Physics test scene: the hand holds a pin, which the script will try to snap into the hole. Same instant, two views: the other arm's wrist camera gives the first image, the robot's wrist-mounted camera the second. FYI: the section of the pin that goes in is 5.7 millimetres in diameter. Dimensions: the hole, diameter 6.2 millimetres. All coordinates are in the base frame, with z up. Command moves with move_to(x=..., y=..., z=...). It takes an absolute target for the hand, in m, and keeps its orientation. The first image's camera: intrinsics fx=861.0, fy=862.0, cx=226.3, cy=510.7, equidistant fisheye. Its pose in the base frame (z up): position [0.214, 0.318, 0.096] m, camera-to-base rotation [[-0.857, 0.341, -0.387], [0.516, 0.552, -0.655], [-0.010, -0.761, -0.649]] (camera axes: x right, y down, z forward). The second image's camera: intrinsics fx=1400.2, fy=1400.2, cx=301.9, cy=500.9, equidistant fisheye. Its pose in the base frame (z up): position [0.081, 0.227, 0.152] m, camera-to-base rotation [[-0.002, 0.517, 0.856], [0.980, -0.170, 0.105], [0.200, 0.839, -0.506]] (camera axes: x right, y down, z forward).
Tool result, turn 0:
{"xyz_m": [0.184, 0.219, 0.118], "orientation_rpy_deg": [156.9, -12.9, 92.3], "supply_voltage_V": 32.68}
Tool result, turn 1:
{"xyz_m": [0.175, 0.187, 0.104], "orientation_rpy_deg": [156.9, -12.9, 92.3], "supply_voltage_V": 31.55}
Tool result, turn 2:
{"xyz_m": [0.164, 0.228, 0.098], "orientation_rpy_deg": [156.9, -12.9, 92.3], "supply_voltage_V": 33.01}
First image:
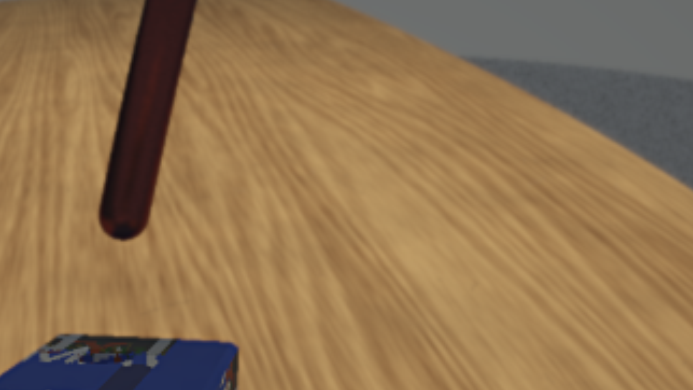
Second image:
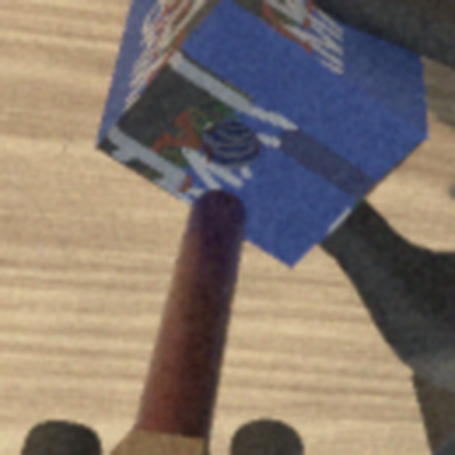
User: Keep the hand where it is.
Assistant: move_to(x=0.164, y=0.228, z=0.098)
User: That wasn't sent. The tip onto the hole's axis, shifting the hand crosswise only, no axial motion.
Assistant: move_to(x=0.166, y=0.228, z=0.098)
